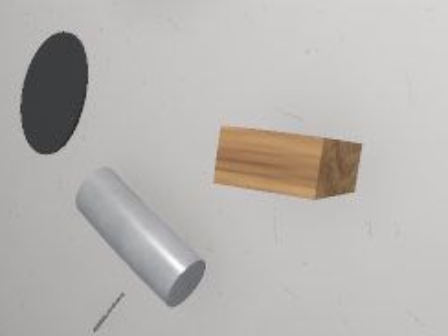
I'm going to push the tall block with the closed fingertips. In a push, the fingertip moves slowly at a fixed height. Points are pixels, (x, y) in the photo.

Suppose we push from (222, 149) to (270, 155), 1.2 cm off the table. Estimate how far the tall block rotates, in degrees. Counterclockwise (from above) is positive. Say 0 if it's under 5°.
0
